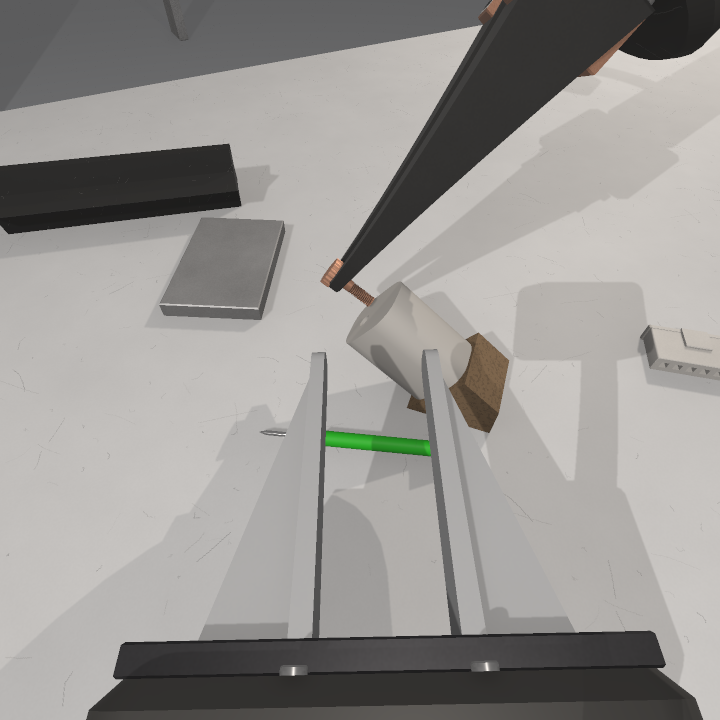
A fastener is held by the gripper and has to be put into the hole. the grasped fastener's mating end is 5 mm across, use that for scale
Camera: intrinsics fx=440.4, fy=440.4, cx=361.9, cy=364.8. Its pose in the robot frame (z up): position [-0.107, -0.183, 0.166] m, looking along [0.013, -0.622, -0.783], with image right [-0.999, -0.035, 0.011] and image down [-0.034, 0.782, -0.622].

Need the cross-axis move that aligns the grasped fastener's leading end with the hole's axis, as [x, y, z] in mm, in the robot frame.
[3.7, 8.8, -1.1]
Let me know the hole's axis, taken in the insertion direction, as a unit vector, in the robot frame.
[-0.76, 0.25, -0.60]
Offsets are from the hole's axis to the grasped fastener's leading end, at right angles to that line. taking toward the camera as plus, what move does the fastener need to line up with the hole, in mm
+5.7 mm
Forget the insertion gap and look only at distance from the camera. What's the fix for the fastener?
Move it toward the camera.
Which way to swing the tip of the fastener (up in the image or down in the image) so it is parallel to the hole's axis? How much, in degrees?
down, 3 degrees
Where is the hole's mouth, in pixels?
(364, 320)
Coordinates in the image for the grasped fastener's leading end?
(371, 302)
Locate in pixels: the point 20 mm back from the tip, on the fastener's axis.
(333, 273)
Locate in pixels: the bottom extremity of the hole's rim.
(360, 325)
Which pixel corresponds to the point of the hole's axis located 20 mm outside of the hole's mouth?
(327, 289)
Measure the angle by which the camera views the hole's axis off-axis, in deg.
76 degrees
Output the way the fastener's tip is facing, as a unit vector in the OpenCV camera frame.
[0.78, 0.56, 0.28]
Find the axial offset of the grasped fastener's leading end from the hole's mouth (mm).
1.4 mm
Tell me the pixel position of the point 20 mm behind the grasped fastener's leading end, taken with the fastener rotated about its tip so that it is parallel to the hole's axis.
(335, 271)
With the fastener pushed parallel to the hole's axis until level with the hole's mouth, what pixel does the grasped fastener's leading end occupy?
(373, 304)
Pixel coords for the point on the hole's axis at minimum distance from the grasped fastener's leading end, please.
(361, 318)
